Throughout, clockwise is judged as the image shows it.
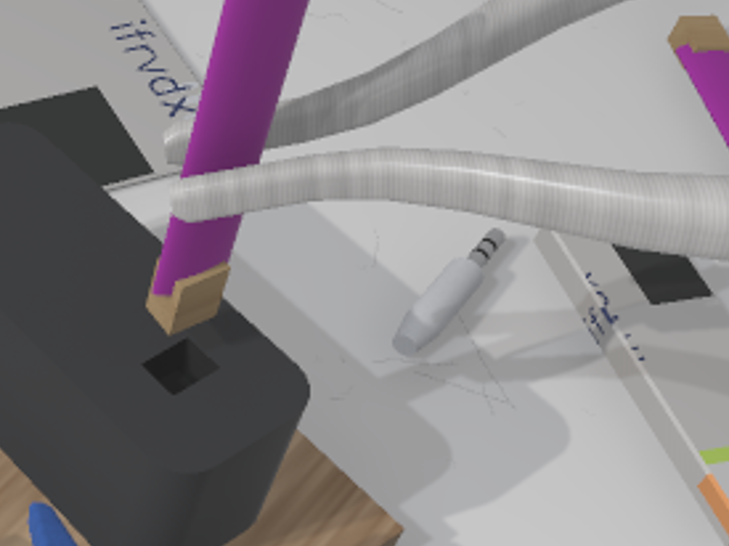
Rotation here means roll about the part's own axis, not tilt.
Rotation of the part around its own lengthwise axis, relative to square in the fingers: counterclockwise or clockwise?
counterclockwise
